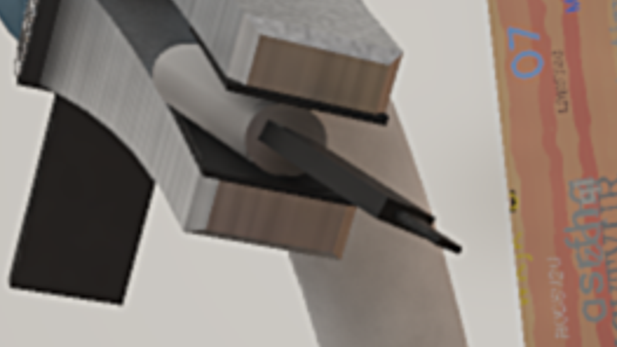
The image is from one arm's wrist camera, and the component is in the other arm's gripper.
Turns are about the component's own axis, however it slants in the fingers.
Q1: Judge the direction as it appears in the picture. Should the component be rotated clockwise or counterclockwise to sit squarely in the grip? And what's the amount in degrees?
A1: 15° counterclockwise
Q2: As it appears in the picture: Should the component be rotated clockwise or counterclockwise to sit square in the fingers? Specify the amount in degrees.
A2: 15° counterclockwise
